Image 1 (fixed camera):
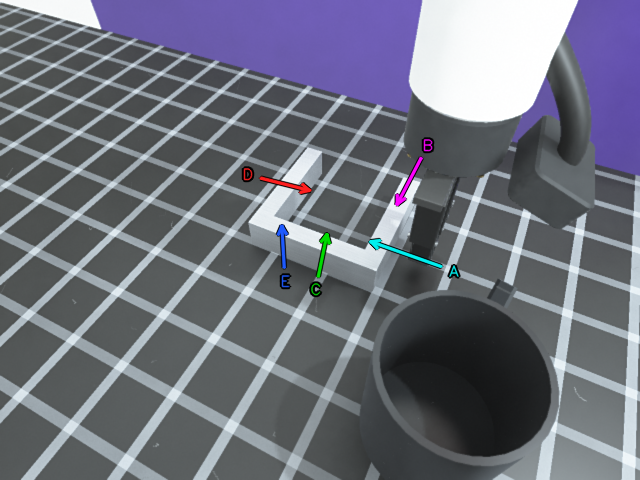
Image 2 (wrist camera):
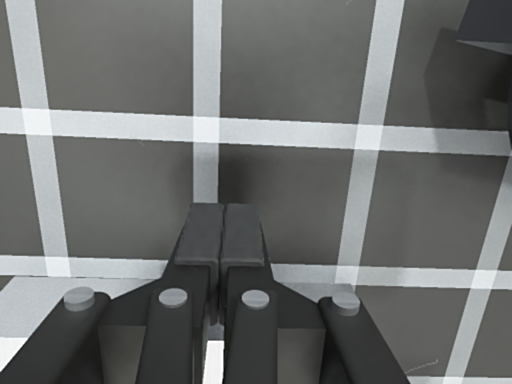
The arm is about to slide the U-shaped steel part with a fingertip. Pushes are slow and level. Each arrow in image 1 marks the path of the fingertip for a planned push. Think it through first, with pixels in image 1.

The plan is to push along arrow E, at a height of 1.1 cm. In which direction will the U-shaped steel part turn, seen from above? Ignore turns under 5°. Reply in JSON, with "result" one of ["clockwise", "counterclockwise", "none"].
Center of mass: (331, 222)
Path: (284, 267) to (281, 226)
Looking along the push, its line passes 4.2 cm left of the center of mass.
Pushing on the left turns it clockwise.
Answer: {"result": "clockwise"}
